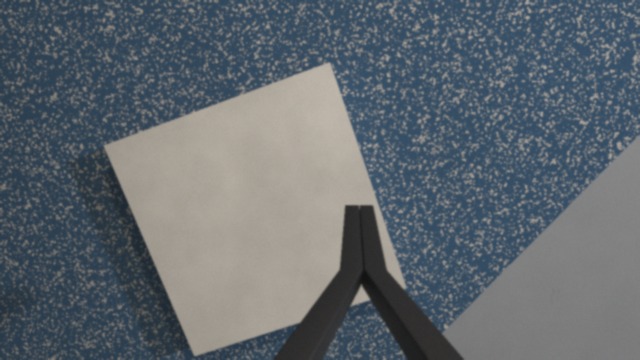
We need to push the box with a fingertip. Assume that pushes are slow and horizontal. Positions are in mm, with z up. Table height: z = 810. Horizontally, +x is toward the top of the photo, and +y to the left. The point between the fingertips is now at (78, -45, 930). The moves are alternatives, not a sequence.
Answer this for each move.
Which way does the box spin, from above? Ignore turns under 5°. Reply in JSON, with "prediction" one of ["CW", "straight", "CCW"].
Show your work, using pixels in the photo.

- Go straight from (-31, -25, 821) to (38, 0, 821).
Center of mass: (261, 213)
Path: (311, 341) to (271, 236)
Looking along the push, its line passes 1 mm right of the center of mass.
That leaves almost no lever to turn it.
Answer: {"prediction": "straight"}

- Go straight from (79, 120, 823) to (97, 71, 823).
Center of mass: (261, 213)
Path: (68, 169) to (147, 140)
Looking along the push, its line passes 64 mm left of the center of mass.
Pushing on the left turns it clockwise.
Answer: {"prediction": "CW"}

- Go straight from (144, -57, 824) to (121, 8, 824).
Center of mass: (261, 213)
Path: (367, 55) to (252, 97)
Looking along the push, its line passes 66 mm right of the center of mass.
Pushing on the right turns it counterclockwise.
Answer: {"prediction": "CCW"}
